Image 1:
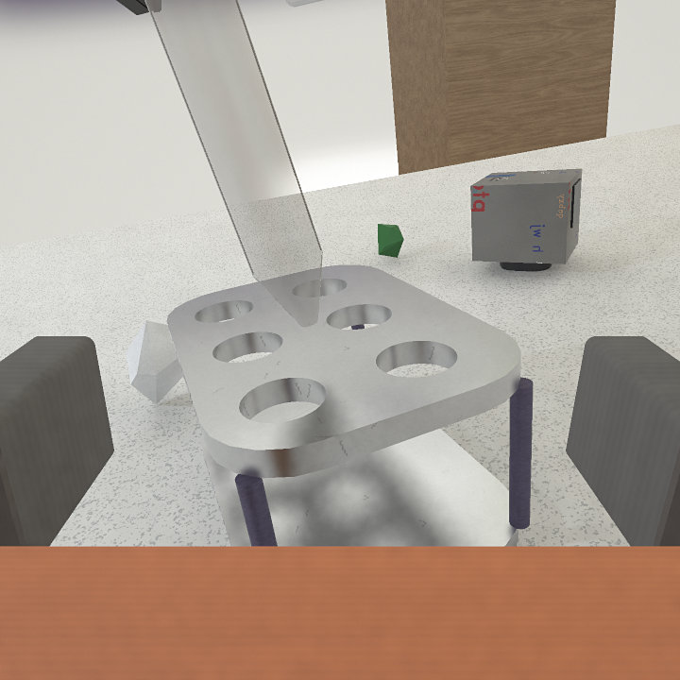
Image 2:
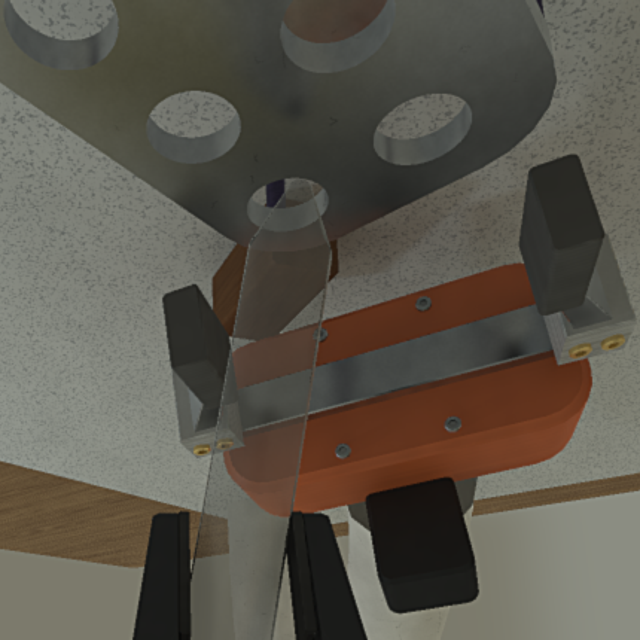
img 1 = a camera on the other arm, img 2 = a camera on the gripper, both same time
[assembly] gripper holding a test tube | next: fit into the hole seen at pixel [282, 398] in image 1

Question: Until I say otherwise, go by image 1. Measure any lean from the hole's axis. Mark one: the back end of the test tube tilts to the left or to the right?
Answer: left

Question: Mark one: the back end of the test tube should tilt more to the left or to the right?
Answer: right

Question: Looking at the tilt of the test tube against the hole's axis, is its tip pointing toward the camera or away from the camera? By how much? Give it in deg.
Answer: Toward, 4 degrees

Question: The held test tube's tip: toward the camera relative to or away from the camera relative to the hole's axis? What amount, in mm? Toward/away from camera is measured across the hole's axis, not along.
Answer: Away, 16.5 mm
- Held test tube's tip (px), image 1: (309, 323)
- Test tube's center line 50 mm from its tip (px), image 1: (228, 100)
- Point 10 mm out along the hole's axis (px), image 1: (274, 356)
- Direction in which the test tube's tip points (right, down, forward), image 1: [0.31, 0.89, 0.35]
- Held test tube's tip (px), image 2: (300, 186)
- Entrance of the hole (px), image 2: (287, 206)
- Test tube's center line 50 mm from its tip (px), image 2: (261, 421)
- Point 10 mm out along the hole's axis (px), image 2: (289, 245)
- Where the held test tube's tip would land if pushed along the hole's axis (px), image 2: (298, 146)
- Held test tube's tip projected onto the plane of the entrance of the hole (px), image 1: (315, 358)
